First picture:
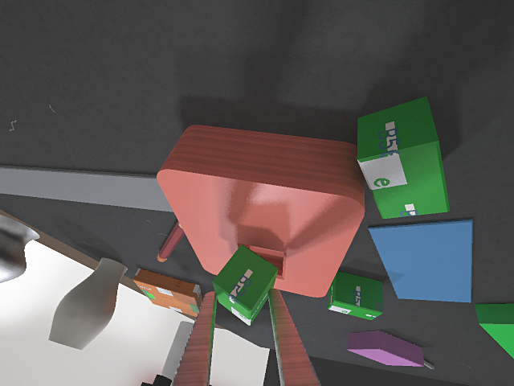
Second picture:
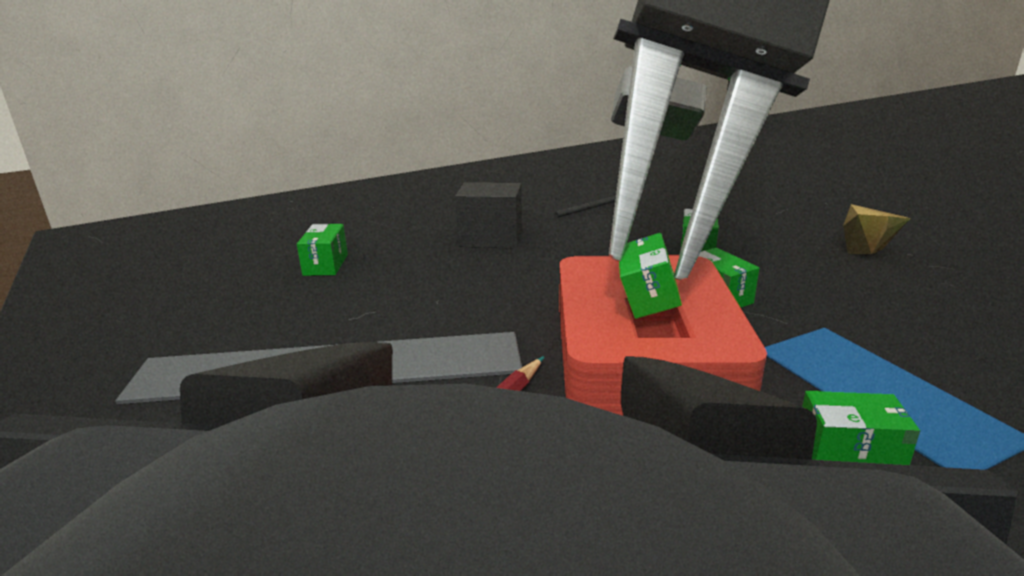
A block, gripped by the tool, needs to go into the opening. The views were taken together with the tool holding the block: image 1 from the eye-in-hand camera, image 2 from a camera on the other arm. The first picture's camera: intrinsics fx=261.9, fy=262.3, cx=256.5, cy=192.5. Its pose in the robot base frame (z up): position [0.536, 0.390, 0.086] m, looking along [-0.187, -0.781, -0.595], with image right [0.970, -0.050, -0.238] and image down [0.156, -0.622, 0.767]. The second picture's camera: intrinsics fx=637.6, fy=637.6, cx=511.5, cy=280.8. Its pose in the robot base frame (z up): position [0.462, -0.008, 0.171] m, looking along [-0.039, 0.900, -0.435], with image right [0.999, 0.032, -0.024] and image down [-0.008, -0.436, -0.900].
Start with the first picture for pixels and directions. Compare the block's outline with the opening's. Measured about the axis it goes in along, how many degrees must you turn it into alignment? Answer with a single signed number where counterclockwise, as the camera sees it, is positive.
+5 degrees
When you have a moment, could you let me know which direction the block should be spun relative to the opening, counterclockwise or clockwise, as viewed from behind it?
Counterclockwise
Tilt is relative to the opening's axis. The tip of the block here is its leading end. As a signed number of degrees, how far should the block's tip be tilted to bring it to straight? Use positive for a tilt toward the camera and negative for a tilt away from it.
-2°
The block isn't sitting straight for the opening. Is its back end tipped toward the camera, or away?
Away
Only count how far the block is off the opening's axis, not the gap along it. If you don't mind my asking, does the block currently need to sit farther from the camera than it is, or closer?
farther
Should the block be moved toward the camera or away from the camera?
away from the camera
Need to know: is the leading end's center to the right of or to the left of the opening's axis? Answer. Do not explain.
Left
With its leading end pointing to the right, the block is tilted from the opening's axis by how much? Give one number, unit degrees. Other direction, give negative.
21
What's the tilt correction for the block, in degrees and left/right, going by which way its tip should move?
21° left
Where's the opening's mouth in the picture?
(262, 263)
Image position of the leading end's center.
(259, 267)
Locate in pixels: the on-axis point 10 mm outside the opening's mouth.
(258, 280)
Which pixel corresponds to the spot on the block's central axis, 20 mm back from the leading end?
(236, 300)
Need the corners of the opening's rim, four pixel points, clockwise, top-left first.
(240, 245), (283, 253), (281, 278), (245, 270)
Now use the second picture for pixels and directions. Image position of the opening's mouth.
(658, 316)
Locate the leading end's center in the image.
(655, 296)
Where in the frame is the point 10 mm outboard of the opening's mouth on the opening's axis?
(659, 297)
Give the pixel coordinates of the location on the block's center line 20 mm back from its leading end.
(643, 259)
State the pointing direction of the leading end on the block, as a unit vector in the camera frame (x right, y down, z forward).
[0.37, 0.85, 0.38]
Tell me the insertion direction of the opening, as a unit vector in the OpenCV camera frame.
[0.02, 0.90, 0.43]
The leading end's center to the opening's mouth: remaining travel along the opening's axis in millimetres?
6.5 mm
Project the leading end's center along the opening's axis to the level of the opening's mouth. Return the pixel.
(654, 308)
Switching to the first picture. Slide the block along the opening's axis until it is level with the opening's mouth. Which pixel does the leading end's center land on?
(261, 256)
